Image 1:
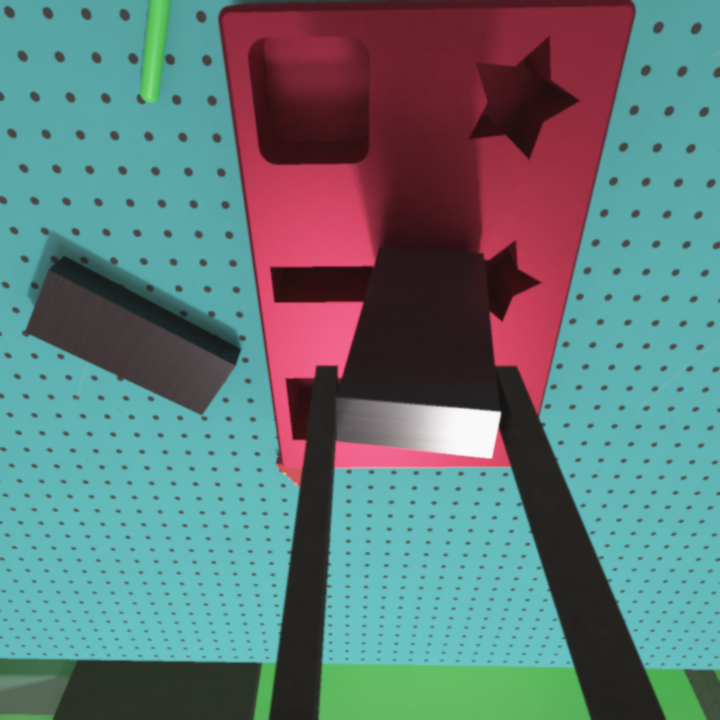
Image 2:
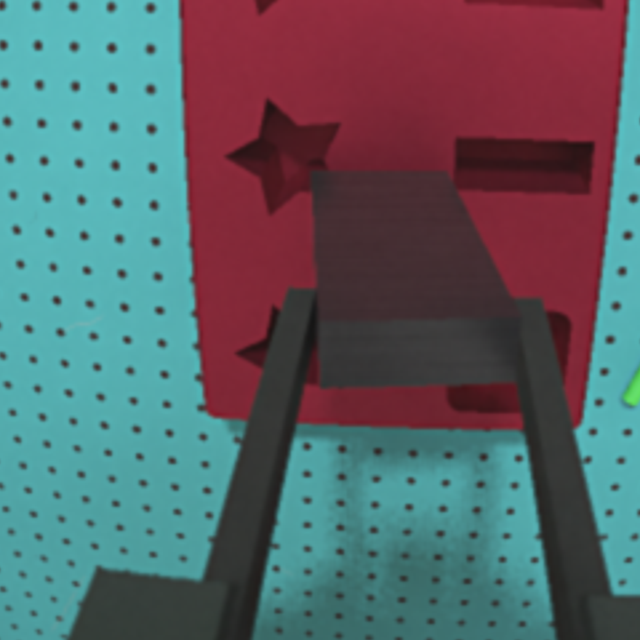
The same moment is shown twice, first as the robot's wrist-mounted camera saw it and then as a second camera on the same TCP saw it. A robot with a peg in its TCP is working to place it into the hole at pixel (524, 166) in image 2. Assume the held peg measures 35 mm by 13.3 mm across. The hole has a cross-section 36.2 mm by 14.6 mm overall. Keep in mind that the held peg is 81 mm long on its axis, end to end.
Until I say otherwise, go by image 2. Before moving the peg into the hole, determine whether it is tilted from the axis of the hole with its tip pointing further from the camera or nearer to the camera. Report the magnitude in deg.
0.9° nearer
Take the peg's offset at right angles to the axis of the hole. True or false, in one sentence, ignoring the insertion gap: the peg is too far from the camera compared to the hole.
True, it is too far from the camera.
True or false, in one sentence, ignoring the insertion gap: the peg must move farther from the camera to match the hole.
False, it must not move farther from the camera.
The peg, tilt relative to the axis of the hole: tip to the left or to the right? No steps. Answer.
Left
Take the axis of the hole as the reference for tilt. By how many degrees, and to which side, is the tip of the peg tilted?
7.9° to the left
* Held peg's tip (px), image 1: [429, 268]
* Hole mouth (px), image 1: [322, 284]
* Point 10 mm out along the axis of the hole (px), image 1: [320, 298]
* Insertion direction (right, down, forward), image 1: [0.01, -0.58, 0.82]
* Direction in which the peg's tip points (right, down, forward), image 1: [0.15, -0.57, 0.81]
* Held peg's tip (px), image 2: [378, 194]
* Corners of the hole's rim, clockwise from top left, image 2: [455, 136], [595, 141], [590, 194], [452, 190]
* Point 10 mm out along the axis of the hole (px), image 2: [528, 178]
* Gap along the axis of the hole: 4 mm
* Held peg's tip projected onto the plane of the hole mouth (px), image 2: [379, 190]
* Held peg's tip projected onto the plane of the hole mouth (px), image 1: [428, 263]
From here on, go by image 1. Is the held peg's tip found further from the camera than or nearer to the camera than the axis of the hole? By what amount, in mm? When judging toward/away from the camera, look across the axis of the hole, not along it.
7 mm nearer
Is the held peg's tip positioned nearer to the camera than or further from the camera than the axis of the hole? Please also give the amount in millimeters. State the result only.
7 mm nearer
